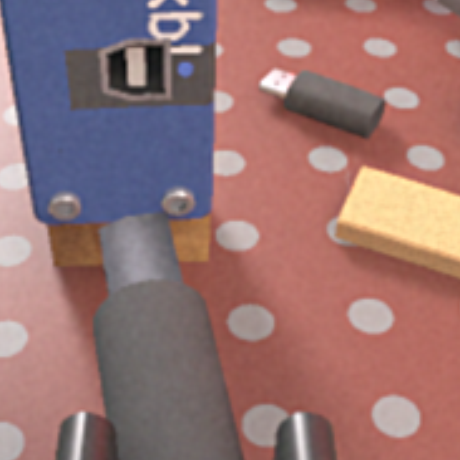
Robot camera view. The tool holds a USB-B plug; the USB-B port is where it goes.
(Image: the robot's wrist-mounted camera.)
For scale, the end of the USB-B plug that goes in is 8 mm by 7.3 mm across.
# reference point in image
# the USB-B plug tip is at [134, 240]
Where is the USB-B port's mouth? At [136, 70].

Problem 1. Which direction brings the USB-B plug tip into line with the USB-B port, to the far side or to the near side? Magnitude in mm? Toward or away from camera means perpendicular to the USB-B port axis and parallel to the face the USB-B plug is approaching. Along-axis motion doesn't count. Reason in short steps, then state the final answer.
Tip at [134, 240], USB-B port at [136, 70]
Gap along the axis ≈ 33.9 mm
Pushed straight in, it lands at [134, 66]
Its miss has a component of 3.3 px to the near side
Scale that way ≈ 5.96 px/mm
Offset = 3.3 / 5.96 = 0.6 mm
Final answer: 0.6 mm to the far side
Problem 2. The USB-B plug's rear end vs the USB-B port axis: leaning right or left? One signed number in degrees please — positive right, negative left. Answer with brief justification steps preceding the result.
Tip at [134, 240]
20 mm back along its center line: [162, 386]
If it were straight, that would be at [134, 389]
The difference has a component of 27.7 px right
At about 10.48 px/mm, that's 27.7 / 10.48 = 2.6 mm
Its rear end leans asin(2.6 / 20) = 7° that way, so its tip points left
Final answer: +7
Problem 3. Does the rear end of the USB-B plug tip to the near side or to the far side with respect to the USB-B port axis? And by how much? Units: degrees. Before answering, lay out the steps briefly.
Tip at [134, 240]
20 mm back along its center line: [162, 386]
If it were straight, that would be at [134, 389]
The difference has a component of 1.5 px to the near side
At about 6.11 px/mm, that's 1.5 / 6.11 = 0.2 mm
Its rear end leans asin(0.2 / 20) = 1° that way, so its tip points to the far side
Final answer: 1° to the near side
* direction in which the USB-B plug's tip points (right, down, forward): [-0.18, -0.81, 0.56]
